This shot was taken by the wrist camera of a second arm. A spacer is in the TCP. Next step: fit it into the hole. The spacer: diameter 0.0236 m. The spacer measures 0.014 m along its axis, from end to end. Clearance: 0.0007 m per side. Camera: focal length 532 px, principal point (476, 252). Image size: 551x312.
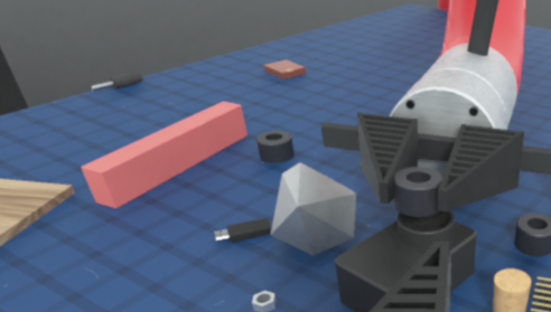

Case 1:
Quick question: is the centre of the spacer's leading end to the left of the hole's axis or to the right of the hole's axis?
left
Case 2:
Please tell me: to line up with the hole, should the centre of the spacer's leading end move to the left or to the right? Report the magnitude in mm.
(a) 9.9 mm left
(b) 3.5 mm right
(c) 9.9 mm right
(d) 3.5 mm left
b
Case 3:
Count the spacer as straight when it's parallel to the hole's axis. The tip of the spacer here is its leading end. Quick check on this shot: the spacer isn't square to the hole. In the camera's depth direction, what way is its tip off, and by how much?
Toward the camera, 2°
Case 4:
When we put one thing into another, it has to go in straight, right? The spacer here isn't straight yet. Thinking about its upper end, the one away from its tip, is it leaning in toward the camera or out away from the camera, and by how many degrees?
Out away from the camera, 2 degrees.
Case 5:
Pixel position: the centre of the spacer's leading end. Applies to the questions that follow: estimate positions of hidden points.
(418, 204)
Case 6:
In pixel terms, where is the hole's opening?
(425, 217)
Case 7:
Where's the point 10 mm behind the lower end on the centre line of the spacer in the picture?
(418, 185)
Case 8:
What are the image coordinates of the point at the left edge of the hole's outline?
(400, 217)
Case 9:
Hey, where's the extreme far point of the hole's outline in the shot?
(425, 203)
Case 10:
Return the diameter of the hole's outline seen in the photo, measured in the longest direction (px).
51 px
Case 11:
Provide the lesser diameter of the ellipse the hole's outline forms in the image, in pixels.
27 px
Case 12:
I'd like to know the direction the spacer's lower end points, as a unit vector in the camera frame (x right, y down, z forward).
[-0.06, 0.83, 0.56]
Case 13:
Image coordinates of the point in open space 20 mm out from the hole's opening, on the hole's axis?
(425, 181)
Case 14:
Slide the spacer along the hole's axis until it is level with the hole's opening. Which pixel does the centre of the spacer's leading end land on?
(418, 219)
